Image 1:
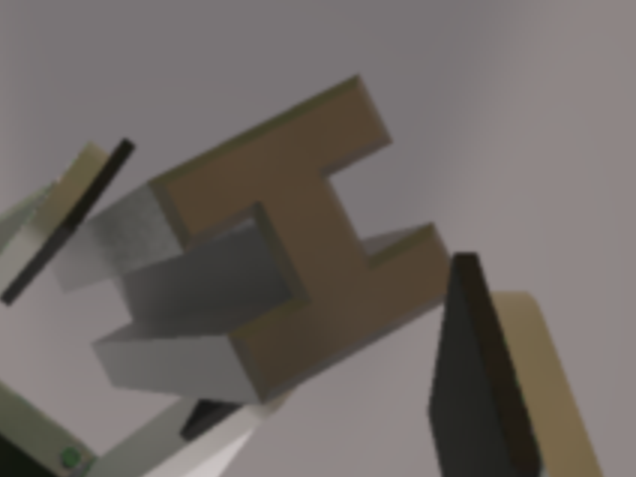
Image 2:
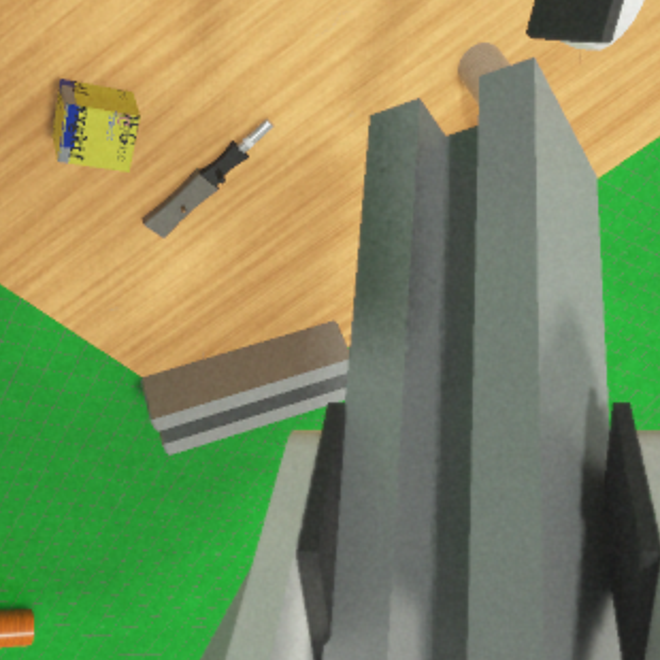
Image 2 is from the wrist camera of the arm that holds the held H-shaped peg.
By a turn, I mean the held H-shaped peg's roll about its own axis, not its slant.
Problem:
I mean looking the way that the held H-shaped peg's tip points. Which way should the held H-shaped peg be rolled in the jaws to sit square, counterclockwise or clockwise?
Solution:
clockwise
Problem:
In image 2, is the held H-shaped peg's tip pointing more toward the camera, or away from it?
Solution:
away
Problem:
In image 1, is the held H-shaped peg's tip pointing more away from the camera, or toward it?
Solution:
toward
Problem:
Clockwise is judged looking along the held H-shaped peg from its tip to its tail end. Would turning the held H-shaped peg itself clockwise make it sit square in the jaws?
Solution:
no
